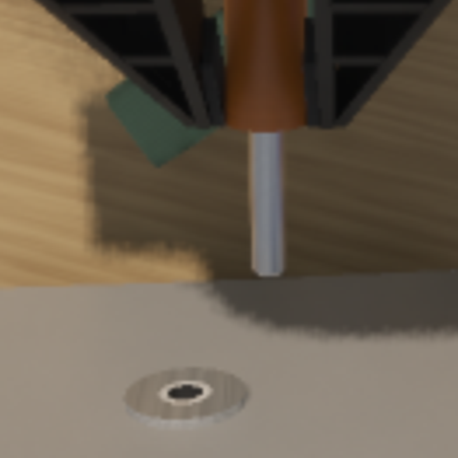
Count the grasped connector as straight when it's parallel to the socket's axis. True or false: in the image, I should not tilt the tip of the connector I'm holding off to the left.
True
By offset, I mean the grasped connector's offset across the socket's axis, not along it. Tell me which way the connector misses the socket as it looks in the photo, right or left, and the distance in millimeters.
Right, 10.9 millimeters
